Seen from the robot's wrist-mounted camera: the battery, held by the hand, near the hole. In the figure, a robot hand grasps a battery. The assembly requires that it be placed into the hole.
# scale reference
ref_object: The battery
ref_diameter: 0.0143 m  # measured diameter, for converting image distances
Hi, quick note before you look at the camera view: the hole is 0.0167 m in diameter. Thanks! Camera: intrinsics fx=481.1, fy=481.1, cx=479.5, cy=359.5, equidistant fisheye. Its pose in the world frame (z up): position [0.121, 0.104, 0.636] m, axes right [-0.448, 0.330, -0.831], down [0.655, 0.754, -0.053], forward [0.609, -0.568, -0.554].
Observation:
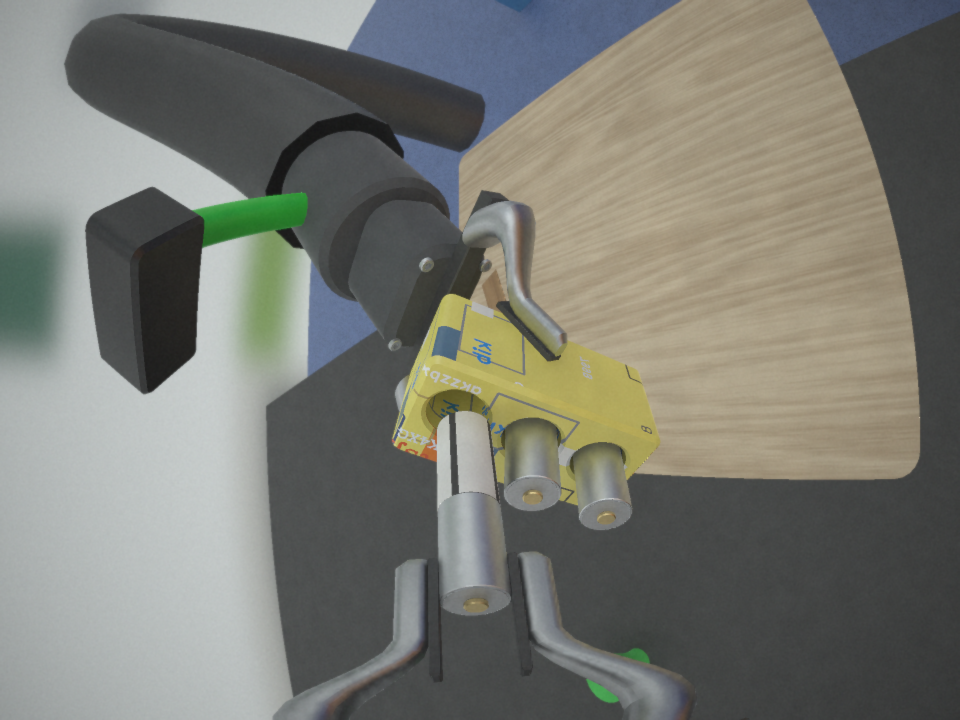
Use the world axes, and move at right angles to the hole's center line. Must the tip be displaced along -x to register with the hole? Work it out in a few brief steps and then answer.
Move right ≈ -2.3 mm, along [-0.34, 0.41, -0.84]
Move to the far side ≈ -3.6 mm, along [0.93, 0.23, -0.27]
x: -2.3 × -0.34 + -3.6 × 0.93 = -2.6 mm
=> Yes
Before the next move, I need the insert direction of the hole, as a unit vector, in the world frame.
[0.09, -0.88, -0.47]
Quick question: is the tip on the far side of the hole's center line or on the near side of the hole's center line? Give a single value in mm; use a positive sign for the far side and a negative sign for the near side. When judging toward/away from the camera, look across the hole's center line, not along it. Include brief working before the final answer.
Tip at (463, 430), hole at (456, 416)
Gap along the axis ≈ 0.9 mm
Pushed straight in, it lands at (464, 427)
Its miss has a component of 9.8 px to the far side
Scale that way ≈ 2.74 px/mm
Offset = 9.8 / 2.74 = 3.6 mm
=> 3.6
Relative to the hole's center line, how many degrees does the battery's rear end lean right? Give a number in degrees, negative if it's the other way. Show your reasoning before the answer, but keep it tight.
Tip at (463, 430)
50 mm back along its center line: (475, 602)
If it were straight, that would be at (443, 602)
The difference has a component of 31.8 px right
At about 5.08 px/mm, that's 31.8 / 5.08 = 6.3 mm
Its rear end leans asin(6.3 / 50) = 7° that way, so its tip points left
=> 7
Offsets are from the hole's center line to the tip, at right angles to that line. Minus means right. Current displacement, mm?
-2.3 mm
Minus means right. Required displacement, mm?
2.3 mm
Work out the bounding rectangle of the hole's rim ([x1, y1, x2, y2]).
[425, 392, 488, 439]
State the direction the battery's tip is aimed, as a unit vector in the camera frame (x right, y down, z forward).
[-0.07, -0.58, 0.81]
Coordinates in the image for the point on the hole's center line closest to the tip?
(456, 419)
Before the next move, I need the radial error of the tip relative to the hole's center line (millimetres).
4.3
